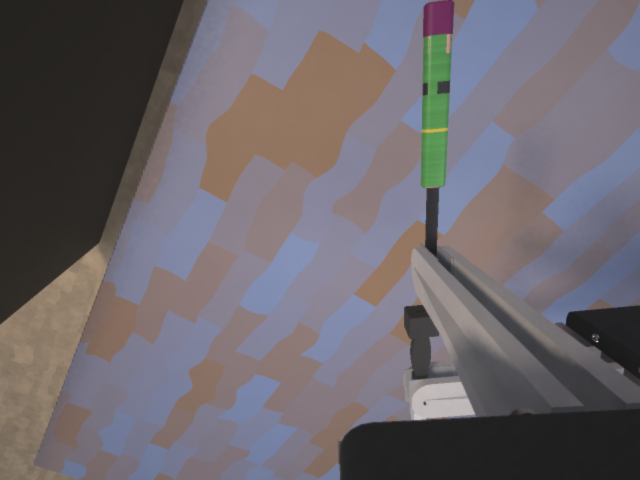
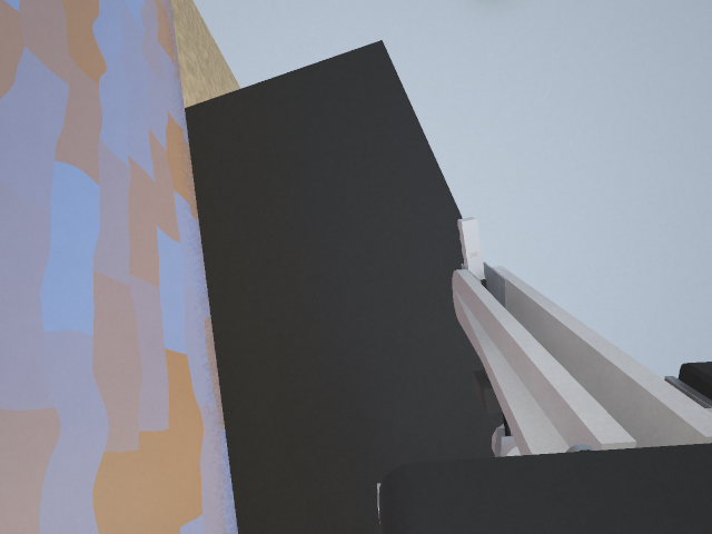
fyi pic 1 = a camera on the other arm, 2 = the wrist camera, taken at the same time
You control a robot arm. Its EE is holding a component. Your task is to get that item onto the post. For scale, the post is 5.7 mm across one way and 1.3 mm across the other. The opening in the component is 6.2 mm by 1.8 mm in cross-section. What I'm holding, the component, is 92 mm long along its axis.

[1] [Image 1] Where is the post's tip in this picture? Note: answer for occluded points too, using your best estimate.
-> [429, 302]

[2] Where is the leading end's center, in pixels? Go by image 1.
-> [421, 310]

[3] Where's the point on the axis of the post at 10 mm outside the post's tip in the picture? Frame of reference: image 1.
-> [428, 318]

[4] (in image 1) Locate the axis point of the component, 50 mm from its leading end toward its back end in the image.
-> [419, 380]

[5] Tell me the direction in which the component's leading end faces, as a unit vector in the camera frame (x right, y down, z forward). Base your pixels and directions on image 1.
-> [-0.09, -0.92, -0.38]

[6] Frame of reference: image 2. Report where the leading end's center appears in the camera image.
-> [493, 401]

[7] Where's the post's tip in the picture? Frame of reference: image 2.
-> [505, 416]

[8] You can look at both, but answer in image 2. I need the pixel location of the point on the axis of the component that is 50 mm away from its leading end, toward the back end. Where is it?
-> [479, 307]

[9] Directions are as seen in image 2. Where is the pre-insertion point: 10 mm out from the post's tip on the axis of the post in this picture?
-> [503, 399]

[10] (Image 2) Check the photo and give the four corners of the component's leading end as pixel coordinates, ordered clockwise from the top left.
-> [476, 394], [500, 390], [512, 409], [485, 414]

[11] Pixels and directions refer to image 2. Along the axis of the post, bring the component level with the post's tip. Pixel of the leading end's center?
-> [495, 415]

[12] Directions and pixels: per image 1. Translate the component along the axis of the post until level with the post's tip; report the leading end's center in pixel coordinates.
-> [422, 299]

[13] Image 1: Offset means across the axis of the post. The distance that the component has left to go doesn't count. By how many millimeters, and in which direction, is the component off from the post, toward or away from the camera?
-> 3.4 mm away from the camera

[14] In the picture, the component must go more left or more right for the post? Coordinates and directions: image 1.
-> More right

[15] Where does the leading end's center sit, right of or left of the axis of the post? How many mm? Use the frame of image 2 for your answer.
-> Left, 4.8 mm

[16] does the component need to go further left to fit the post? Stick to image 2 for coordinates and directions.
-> no
